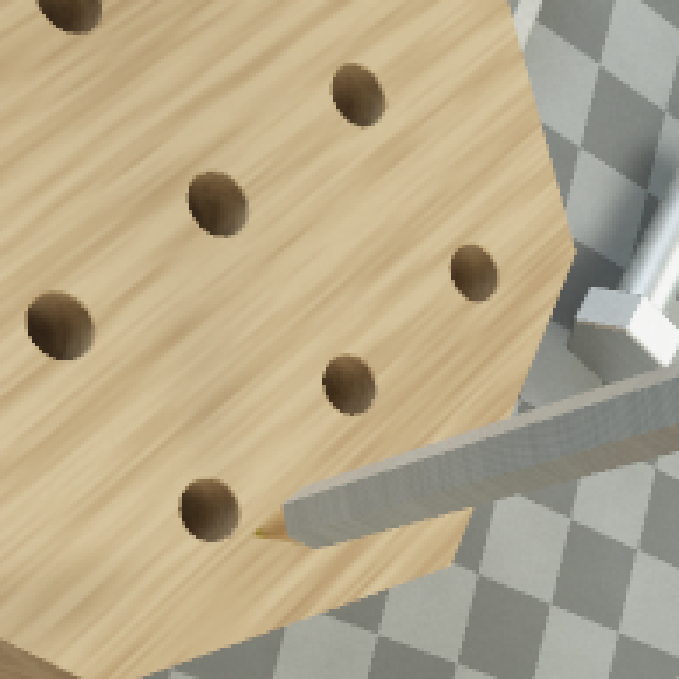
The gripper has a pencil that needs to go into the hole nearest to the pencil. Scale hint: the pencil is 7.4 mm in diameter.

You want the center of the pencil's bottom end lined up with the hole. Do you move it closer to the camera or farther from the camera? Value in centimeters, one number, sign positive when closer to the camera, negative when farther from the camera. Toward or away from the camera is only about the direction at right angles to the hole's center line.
0.1
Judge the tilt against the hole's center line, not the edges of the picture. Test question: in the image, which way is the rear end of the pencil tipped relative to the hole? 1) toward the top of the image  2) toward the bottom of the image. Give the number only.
1
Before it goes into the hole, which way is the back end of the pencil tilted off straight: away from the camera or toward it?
The back end is tilted 2° away from the camera.
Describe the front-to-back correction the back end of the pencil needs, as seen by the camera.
Leaning toward the camera
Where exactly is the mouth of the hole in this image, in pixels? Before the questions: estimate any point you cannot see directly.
(210, 510)
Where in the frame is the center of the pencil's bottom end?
(256, 534)
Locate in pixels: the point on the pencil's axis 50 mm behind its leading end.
(496, 462)
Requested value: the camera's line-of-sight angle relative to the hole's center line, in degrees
26°
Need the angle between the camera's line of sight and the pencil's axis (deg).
29°
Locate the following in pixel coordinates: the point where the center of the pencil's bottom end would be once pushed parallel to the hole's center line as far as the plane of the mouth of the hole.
(224, 540)
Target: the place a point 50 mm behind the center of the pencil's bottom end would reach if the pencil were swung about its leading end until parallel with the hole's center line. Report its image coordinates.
(486, 492)
